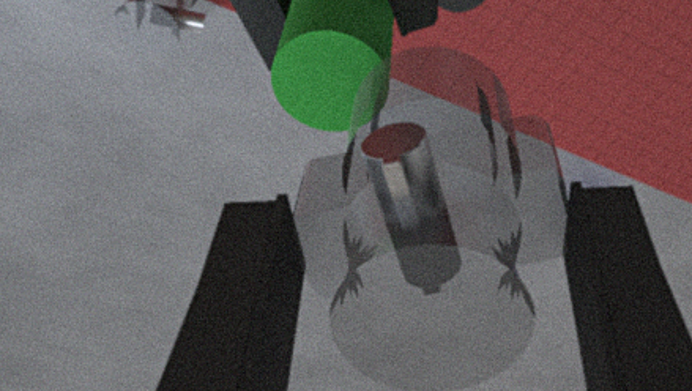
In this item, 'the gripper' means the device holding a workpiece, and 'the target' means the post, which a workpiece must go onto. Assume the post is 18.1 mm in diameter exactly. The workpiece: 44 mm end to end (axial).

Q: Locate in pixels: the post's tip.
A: (330, 83)
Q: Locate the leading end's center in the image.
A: (432, 119)
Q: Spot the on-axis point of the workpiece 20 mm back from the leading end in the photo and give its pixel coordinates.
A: (432, 193)
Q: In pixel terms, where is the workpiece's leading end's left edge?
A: (352, 111)
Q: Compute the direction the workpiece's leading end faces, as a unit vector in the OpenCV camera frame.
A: [-0.03, -0.59, 0.80]
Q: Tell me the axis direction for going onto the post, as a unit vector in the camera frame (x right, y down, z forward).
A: [-0.04, -0.67, 0.74]
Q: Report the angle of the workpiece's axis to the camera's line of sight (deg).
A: 29
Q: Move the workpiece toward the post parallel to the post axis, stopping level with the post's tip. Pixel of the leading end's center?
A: (431, 103)
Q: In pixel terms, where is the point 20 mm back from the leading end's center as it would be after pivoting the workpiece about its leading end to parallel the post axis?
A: (432, 204)
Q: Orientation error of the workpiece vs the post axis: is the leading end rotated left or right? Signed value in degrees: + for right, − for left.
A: +1
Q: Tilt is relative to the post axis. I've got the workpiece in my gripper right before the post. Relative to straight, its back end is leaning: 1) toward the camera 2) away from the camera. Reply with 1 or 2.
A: 1
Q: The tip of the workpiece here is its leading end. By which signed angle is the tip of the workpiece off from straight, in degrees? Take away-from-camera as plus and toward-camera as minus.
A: +5°
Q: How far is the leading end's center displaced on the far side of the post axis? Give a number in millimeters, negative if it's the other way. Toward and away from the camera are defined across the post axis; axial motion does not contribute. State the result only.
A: +1.7
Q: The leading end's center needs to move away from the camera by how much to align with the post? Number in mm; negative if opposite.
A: -1.7
